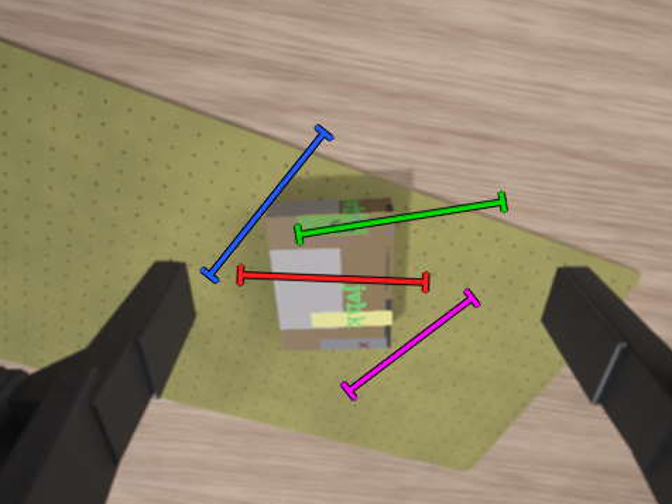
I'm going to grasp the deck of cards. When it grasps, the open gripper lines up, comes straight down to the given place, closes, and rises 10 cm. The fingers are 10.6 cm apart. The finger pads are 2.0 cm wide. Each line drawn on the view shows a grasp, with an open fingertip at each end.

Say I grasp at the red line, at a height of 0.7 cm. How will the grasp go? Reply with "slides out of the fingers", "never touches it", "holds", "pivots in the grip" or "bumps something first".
holds
